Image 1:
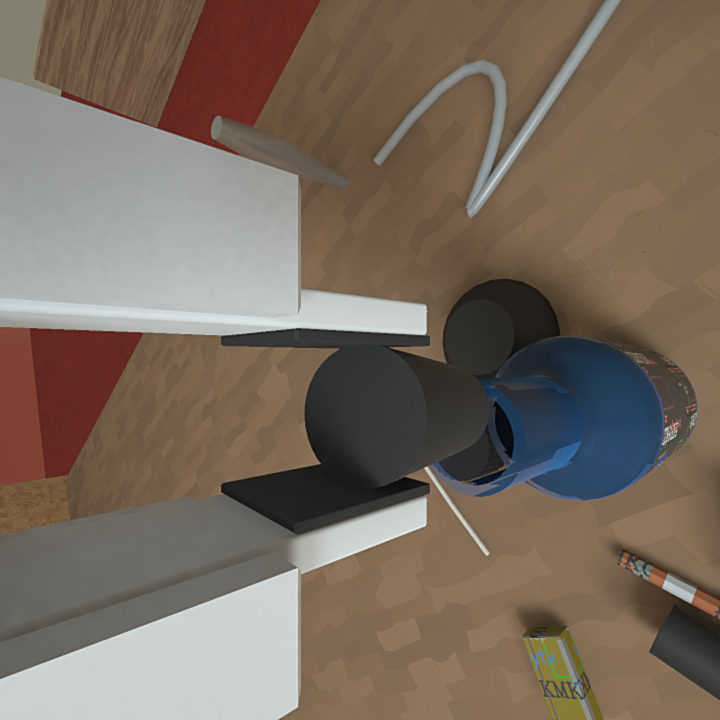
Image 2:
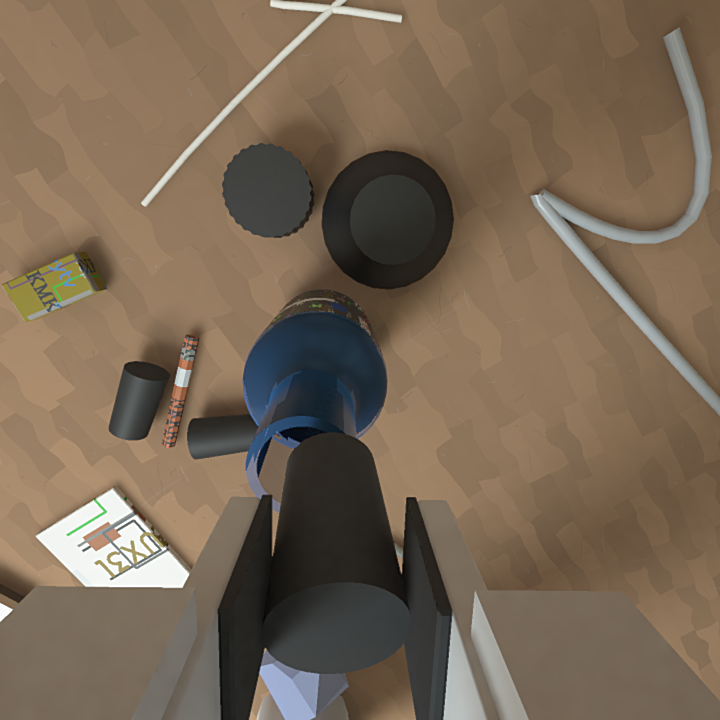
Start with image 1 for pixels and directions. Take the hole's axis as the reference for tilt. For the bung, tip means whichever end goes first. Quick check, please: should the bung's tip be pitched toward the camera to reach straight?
Yes
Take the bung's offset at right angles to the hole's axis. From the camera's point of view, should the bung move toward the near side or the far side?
Toward the near side.
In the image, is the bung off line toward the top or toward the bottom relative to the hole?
Toward the top
